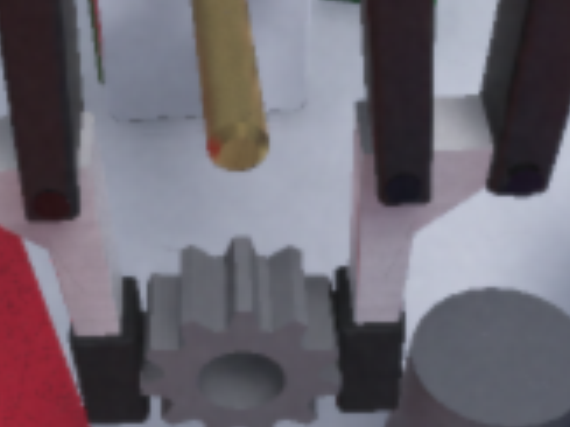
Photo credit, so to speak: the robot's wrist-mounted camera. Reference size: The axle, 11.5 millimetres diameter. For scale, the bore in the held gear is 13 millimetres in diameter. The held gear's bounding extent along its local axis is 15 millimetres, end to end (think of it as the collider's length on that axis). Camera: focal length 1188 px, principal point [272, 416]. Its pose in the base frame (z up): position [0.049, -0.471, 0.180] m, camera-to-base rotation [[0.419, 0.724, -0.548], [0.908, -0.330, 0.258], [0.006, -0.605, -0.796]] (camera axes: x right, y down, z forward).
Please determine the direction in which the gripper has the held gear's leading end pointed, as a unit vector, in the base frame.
[-0.93, 0.38, -0.02]
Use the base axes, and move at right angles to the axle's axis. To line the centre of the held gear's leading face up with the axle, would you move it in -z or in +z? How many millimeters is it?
6.7 mm -z
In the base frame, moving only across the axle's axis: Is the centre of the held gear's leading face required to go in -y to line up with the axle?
No
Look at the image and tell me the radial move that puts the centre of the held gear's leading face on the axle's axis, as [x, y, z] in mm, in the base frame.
[1.2, 3.6, -6.7]
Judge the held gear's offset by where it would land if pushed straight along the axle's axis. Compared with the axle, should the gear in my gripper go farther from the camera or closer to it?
It should go farther from the camera.
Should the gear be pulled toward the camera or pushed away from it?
pushed
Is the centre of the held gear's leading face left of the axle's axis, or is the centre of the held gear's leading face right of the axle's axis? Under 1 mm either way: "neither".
Left
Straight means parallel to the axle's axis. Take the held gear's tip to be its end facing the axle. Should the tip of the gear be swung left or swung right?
It should be swung left.
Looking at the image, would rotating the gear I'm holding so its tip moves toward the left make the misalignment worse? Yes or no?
No
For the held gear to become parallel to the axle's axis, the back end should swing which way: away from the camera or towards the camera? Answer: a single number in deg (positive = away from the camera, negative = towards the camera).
1
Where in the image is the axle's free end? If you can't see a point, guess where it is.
[239, 154]
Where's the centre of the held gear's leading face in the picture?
[238, 306]
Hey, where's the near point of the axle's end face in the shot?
[237, 138]
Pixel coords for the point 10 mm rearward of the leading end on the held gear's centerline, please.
[240, 355]
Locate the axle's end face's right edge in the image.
[260, 152]
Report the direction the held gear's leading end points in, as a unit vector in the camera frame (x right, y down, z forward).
[-0.04, -0.79, 0.62]
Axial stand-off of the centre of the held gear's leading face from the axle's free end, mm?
43.2 mm
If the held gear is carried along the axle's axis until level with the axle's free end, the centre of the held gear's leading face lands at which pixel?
[217, 126]
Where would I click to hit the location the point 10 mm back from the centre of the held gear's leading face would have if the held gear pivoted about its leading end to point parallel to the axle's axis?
[244, 356]
